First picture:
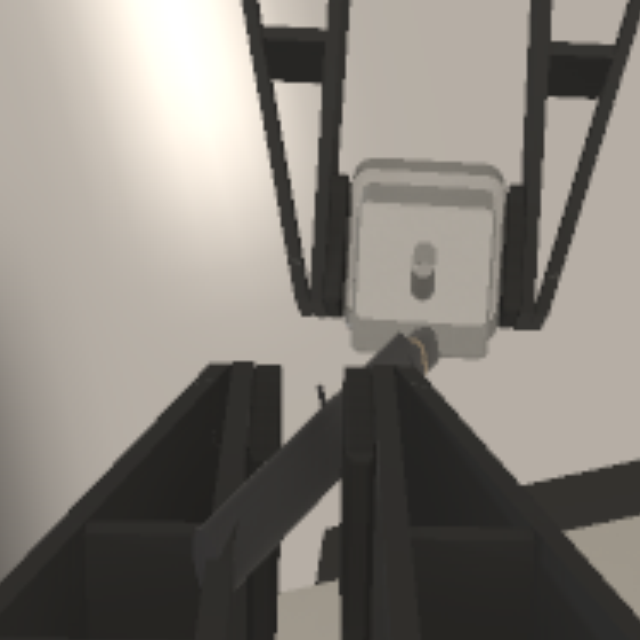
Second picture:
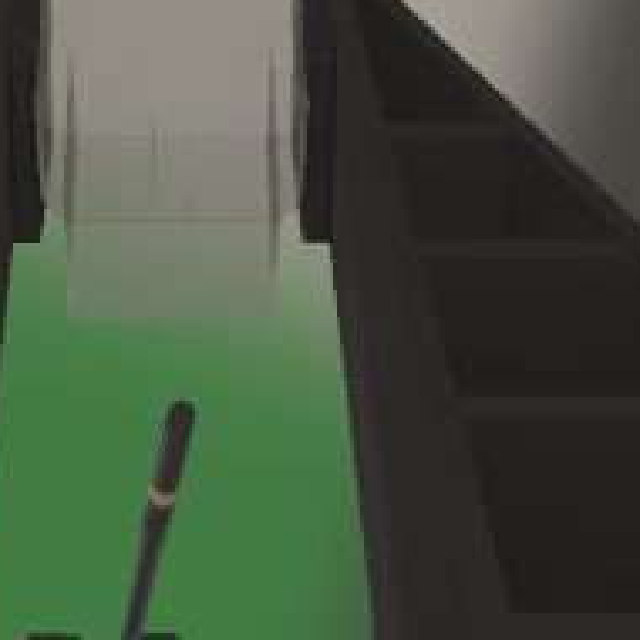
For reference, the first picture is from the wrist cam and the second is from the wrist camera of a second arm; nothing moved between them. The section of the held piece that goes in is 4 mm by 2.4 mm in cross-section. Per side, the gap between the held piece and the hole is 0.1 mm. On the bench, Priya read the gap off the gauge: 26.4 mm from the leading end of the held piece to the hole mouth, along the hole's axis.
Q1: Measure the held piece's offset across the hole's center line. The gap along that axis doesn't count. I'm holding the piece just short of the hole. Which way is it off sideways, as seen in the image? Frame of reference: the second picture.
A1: Right.

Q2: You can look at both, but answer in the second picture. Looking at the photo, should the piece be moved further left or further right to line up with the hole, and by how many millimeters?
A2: Further left, 1 mm

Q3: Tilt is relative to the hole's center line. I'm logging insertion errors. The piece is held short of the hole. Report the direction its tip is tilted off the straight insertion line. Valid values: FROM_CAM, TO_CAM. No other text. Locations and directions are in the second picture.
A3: FROM_CAM

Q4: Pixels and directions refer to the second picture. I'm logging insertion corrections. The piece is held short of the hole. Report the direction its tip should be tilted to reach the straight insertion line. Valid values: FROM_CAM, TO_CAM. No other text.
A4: TO_CAM

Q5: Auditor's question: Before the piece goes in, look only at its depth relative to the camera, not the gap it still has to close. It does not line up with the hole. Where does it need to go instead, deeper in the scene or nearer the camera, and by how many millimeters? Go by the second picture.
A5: Nearer the camera, 1 mm

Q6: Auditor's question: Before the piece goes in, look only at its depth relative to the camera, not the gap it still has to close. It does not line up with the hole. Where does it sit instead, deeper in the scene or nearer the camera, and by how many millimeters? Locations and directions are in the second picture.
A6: Deeper in the scene, 1 mm

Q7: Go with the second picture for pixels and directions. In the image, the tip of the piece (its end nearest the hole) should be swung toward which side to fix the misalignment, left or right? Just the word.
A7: left
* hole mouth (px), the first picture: (422, 282)
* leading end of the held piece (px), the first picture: (426, 346)
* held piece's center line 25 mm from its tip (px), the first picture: (384, 389)
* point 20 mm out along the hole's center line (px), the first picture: (419, 323)
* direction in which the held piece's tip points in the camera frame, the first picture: [0.19, -0.11, 0.97]
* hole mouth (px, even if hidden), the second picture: (171, 234)
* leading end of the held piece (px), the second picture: (180, 418)
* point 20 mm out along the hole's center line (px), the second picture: (171, 383)
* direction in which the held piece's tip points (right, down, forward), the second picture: [0.14, -0.80, -0.59]
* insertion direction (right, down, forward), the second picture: [0.00, -0.75, -0.66]
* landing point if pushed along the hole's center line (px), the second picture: (181, 226)
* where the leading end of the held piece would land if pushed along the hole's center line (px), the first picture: (429, 289)

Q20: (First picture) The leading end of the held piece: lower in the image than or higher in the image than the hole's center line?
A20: lower

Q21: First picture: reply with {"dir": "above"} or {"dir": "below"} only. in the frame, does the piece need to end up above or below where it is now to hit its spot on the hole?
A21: {"dir": "above"}
